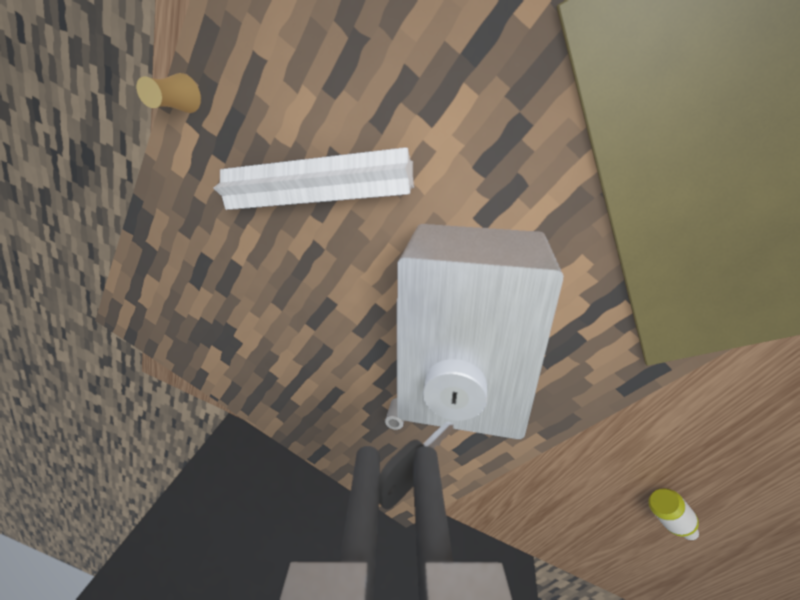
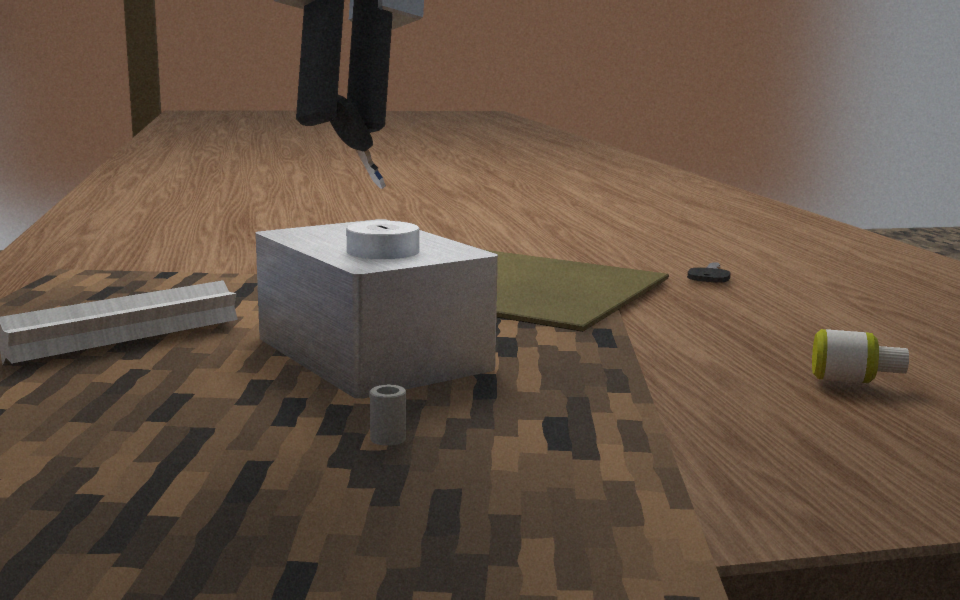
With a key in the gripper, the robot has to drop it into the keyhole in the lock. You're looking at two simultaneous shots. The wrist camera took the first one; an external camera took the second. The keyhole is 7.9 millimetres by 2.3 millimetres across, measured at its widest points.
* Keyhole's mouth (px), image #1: (454, 397)
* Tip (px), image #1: (451, 425)
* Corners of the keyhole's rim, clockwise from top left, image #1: (452, 391), (457, 392), (456, 404), (451, 403)
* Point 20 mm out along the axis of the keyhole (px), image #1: (450, 431)
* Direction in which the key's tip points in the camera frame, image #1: [0.69, -0.37, 0.62]
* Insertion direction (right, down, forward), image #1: [0.20, -0.47, 0.86]
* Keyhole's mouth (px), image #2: (382, 227)
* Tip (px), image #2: (382, 187)
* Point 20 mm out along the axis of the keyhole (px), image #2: (382, 178)
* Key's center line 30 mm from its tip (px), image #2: (348, 124)
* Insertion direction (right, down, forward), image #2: [-0.02, 0.97, 0.25]
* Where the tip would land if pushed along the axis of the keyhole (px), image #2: (383, 227)
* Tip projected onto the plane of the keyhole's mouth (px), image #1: (454, 398)
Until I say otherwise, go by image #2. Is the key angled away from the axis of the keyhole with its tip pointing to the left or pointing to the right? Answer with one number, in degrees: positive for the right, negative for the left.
26
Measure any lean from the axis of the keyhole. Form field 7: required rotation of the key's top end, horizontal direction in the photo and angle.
Right, 26°
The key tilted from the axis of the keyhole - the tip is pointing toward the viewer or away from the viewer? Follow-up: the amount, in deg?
Away, 19°
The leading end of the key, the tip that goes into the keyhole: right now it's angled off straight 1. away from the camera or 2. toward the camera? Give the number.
1
